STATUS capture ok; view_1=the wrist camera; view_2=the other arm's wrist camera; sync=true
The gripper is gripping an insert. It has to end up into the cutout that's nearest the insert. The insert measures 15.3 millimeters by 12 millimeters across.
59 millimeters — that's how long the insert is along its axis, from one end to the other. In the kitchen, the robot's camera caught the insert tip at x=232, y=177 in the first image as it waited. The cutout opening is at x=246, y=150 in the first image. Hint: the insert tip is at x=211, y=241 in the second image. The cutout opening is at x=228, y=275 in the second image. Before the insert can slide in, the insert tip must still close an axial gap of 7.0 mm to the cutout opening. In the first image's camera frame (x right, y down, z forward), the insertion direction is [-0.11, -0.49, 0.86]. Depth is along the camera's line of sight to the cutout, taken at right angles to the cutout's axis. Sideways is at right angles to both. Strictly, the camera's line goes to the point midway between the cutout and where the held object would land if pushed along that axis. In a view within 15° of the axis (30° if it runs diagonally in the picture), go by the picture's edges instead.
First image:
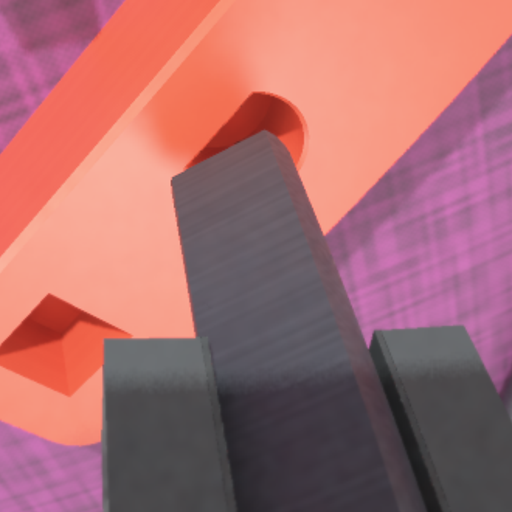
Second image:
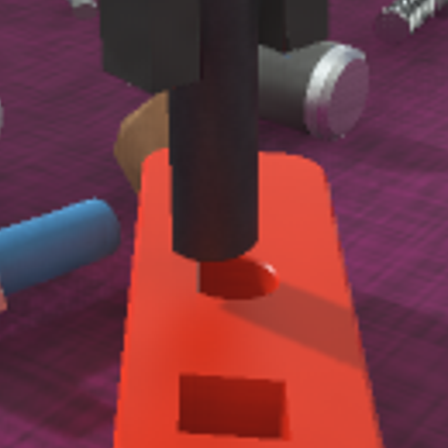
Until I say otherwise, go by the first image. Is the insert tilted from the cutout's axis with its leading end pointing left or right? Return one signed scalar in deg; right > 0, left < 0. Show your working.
Leading end at x=232, y=177
30 mm back along its center line: x=279, y=345
If it were straight, that would be at x=313, y=345
The difference has a component of 29.7 px left
At about 10.68 px/mm, that's 29.7 / 10.68 = 2.8 mm
Its tail end leans asin(2.8 / 30) = 5° that way, so its leading end points right
So: 5
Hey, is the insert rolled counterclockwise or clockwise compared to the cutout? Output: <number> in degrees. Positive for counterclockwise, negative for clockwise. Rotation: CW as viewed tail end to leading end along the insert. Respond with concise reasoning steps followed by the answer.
Across its leading end, its midline runs from x=183, y=201 to x=282, y=151
Matched to the cutout, that would run from x=195, y=214 to x=270, y=138
So it's rolled about 21° clockwise
So: -21
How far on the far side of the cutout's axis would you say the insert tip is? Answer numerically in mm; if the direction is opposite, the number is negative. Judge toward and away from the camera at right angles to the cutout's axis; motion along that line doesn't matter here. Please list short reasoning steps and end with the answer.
The first image: leading end at x=232, y=177, cutout at x=246, y=150
The second image: leading end at x=211, y=241, cutout at x=228, y=275
Let g be the gap along the axis, d the offset away from the first image's camera, and s the offset to the right in the first image
s ≈ -3.1 mm
In the first image it looks 1.9 mm out along the axis: 0.58 g + 0.82 d + 0.02 s = 1.9
In the second image it looks 5.3 mm out along the axis: 0.89 g - 0.16 d + 0.43 s = 5.3
Solving: g = 7.0 mm, d = -2.6 mm
So: -2.6
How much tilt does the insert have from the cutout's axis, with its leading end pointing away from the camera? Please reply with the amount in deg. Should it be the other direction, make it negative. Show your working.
Leading end at x=232, y=177
30 mm back along its center line: x=279, y=345
If it were straight, that would be at x=313, y=345
The difference has a component of 13.8 px closer to the camera
At about 6.99 px/mm, that's 13.8 / 6.99 = 2.0 mm
Its tail end leans asin(2.0 / 30) = 4° that way, so its leading end points farther from the camera
So: 4
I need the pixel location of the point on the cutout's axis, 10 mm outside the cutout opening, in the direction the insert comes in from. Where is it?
x=269, y=193
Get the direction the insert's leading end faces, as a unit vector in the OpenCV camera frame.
[0.00, -0.48, 0.88]
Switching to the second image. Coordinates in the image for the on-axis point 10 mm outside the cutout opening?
x=234, y=221
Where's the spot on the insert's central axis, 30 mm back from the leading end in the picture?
x=208, y=69
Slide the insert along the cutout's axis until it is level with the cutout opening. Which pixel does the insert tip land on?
x=208, y=279
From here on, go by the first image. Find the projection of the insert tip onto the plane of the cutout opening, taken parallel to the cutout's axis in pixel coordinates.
x=218, y=148
